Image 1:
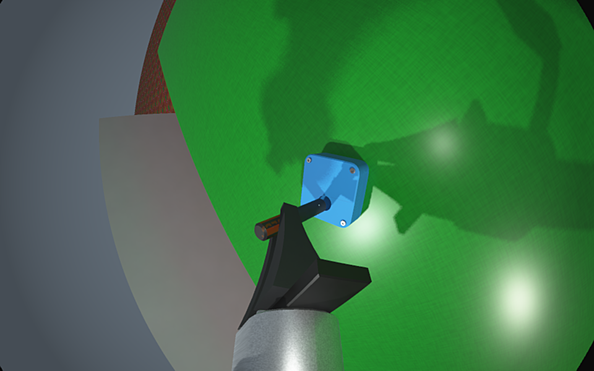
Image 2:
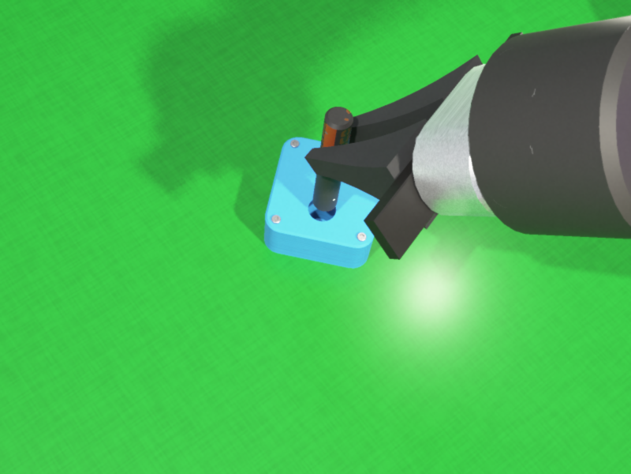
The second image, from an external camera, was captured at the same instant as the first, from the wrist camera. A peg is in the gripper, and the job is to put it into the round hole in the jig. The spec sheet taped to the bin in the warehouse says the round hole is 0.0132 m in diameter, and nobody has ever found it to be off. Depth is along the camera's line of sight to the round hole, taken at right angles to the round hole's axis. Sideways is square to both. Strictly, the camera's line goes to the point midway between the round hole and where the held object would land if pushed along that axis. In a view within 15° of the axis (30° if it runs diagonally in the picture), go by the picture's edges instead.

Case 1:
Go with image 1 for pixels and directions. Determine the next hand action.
Shift the peg 0.7 mm to the far side. Then guide it straight in.
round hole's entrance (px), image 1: (324, 203)
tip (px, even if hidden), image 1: (321, 204)
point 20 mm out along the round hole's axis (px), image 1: (310, 209)
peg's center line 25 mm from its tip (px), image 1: (302, 213)
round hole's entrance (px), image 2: (322, 209)
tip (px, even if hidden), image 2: (324, 202)
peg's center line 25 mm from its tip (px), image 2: (329, 172)
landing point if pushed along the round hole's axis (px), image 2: (323, 208)
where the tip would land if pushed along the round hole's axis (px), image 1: (325, 203)
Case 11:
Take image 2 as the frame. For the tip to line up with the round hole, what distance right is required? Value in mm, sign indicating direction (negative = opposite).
-0.6
